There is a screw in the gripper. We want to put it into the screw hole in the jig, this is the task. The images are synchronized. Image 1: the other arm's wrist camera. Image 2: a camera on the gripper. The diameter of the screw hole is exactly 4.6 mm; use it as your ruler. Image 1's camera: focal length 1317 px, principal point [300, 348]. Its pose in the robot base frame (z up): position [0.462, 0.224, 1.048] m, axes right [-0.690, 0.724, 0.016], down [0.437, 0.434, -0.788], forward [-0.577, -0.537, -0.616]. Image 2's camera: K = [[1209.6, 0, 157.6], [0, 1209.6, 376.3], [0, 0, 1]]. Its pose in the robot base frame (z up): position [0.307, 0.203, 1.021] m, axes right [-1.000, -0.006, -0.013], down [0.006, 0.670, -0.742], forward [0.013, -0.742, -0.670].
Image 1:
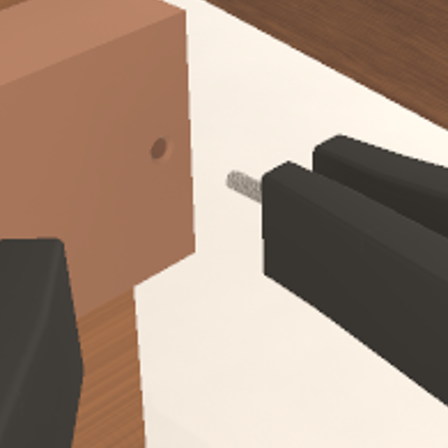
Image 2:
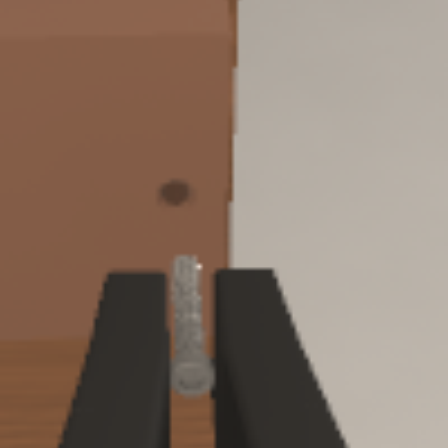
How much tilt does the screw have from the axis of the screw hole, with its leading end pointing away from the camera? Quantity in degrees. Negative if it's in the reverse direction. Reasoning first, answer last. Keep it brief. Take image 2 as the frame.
If it were straight, the screw would be seen about 37° from end-on
It's seen about 37° from end-on
Its tail end leans 37 - 37 = 0°
Answer: 0
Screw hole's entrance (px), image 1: [161, 150]
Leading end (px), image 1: [232, 178]
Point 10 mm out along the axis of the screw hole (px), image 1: [195, 167]
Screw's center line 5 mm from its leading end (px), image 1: [250, 187]
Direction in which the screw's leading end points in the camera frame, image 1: [-0.74, -0.42, 0.52]
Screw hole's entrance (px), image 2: [175, 196]
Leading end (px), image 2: [185, 265]
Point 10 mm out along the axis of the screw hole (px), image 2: [177, 232]
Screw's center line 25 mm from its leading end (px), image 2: [191, 377]
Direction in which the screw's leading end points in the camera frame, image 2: [-0.02, -0.67, 0.74]
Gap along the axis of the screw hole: 19.7 mm
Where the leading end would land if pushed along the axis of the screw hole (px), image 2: [180, 191]
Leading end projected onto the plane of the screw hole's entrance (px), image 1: [164, 144]
